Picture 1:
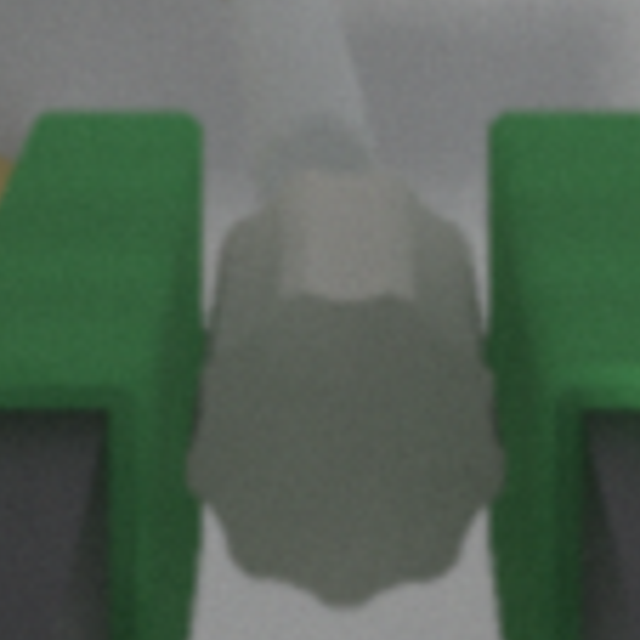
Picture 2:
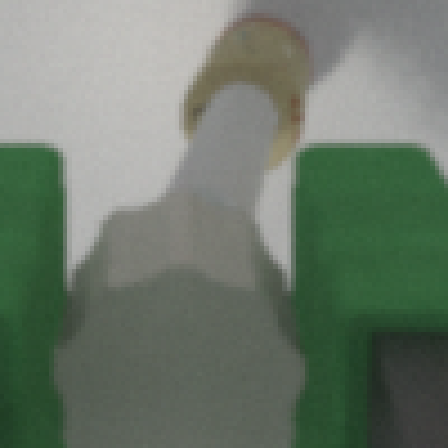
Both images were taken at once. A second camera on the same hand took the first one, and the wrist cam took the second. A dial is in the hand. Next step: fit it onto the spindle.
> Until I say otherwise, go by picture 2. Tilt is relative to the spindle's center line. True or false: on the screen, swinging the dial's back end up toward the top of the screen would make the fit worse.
False
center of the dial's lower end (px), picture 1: (345,300)
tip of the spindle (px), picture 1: (319,179)
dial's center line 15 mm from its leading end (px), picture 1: (345,421)
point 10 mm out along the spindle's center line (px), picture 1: (333,243)
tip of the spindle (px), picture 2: (199,236)
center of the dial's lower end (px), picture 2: (179,295)
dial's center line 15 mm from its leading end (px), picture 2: (179,371)
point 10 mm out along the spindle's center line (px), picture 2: (188,267)
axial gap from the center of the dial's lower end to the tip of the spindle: 17.8 mm
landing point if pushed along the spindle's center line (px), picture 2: (200,236)
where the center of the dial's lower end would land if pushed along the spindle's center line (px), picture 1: (319,179)
